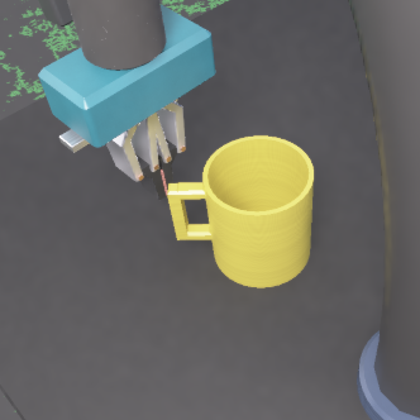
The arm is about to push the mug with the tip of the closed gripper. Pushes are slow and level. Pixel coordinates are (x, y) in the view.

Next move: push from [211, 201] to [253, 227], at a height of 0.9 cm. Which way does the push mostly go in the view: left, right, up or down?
right

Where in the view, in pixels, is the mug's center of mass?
[252, 219]

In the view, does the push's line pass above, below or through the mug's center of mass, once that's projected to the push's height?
Above it

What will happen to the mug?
It slides, and turns clockwise by about 10° (seen from above).
